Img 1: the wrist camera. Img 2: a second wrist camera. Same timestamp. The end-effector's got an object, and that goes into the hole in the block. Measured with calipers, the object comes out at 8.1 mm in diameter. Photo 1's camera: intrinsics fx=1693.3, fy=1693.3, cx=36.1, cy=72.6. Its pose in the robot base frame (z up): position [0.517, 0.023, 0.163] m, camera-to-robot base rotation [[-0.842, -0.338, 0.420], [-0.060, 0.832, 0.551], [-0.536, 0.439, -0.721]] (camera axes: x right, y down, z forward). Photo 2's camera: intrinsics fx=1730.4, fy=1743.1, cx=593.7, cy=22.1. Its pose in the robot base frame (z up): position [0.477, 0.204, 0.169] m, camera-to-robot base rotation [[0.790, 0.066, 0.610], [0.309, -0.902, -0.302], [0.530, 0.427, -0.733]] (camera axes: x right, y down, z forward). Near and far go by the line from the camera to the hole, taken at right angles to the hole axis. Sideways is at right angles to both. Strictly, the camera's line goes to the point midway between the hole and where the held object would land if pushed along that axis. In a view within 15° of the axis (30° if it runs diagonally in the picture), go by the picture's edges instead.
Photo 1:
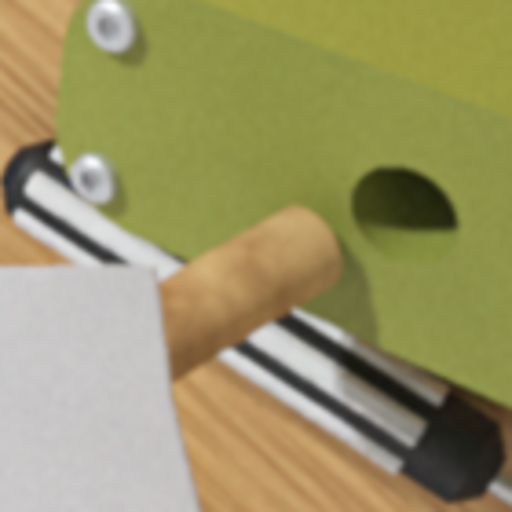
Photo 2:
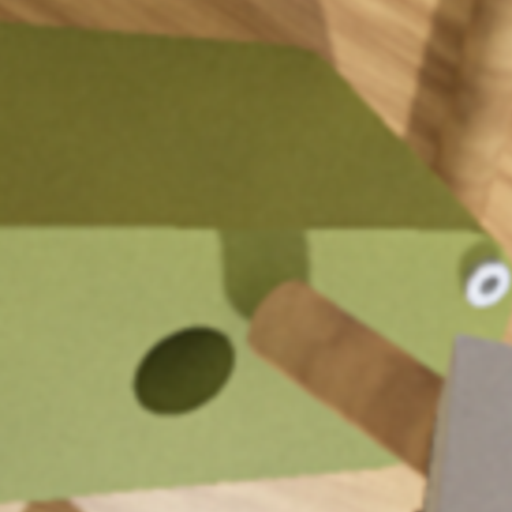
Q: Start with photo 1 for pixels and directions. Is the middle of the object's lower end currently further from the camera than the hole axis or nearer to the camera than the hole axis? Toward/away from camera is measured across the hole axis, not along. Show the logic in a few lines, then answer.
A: Photo 1: leading end at (308, 247), hole at (403, 215)
Photo 2: leading end at (280, 319), hole at (185, 371)
Let g be the gap along the axis, d the offset away from photo 1's camera, and s the offset to the right in photo 1
s ≈ -4.9 mm
In photo 1 it looks 7.5 mm out along the axis: 0.63 g + 0.78 d + 0.02 s = 7.5
In photo 2 it looks 0.7 mm out along the axis: 0.67 g - 0.38 d - 0.63 s = 0.7
Solving: g = 1.3 mm, d = 8.7 mm
Final answer: further
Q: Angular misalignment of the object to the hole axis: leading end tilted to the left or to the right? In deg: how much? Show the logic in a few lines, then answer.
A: Leading end at (308, 247)
10 mm back along its center line: (230, 293)
If it were straight, that would be at (260, 305)
The difference has a component of 31.4 px to the left
At about 11.53 px/mm, that's 31.4 / 11.53 = 2.7 mm
Its rear end leans asin(2.7 / 10) = 16° that way, so its leading end points to the right
Final answer: 16° right
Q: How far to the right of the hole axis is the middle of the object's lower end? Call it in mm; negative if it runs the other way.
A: -4.9
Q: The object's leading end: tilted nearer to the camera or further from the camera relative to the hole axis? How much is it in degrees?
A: 9° nearer
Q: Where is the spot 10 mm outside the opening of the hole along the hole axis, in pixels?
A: (358, 274)
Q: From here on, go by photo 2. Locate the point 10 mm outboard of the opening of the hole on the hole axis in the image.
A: (224, 435)
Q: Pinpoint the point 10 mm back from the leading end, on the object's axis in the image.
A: (352, 370)
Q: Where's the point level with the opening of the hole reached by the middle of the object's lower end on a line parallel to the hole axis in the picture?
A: (274, 310)
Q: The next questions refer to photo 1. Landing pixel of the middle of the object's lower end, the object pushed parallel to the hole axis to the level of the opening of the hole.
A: (314, 239)
